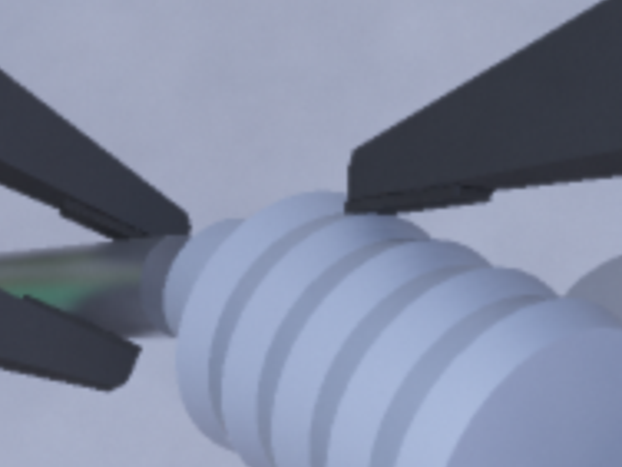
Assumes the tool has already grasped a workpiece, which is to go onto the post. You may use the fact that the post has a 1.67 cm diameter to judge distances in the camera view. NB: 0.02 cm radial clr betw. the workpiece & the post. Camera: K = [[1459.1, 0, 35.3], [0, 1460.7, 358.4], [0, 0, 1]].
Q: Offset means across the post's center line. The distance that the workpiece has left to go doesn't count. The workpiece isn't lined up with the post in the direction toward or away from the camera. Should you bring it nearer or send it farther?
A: Farther
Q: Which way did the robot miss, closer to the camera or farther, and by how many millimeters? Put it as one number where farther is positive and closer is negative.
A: -3 mm
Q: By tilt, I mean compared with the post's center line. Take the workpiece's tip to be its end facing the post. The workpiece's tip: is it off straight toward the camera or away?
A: Away, by 4°.
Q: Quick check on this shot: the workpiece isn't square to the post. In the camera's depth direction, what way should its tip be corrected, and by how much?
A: Toward the camera, 4°
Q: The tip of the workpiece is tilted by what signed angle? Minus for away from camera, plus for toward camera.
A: -4°
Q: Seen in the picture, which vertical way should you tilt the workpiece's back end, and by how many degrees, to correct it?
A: Up, 21°
